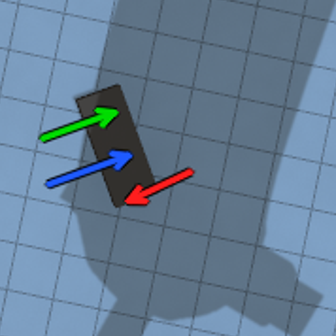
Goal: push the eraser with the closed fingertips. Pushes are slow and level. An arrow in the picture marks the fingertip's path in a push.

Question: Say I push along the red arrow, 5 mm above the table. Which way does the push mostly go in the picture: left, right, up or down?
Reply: left

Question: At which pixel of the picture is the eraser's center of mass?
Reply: (116, 145)

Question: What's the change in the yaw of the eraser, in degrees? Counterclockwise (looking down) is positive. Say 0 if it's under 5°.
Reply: -29
